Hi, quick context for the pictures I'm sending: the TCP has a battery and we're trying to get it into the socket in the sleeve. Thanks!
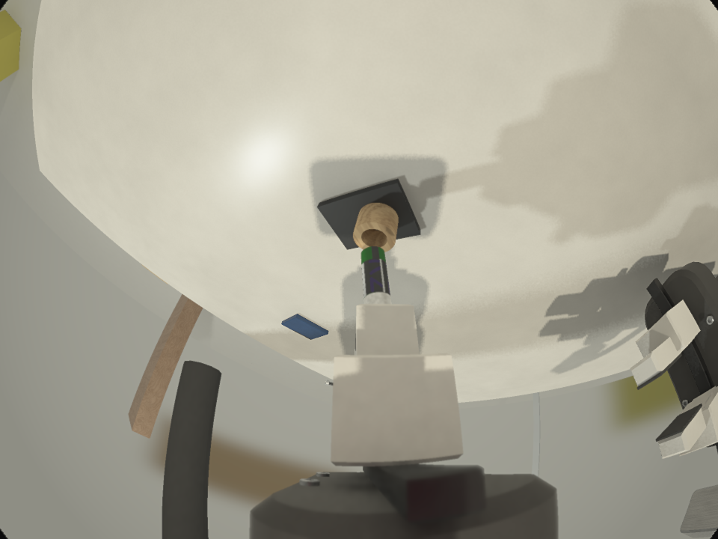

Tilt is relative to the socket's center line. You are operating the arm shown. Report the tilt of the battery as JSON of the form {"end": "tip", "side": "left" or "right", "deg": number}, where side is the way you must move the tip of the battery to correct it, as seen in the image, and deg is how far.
{"end": "tip", "side": "right", "deg": 14}
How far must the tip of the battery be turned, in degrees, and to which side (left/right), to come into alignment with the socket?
14 degrees, right
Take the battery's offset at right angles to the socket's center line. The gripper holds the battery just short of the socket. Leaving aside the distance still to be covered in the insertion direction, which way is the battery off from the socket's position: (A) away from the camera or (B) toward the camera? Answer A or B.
B
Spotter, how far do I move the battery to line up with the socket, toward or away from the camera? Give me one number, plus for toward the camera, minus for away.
-2 mm
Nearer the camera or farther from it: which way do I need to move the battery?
Farther from it.
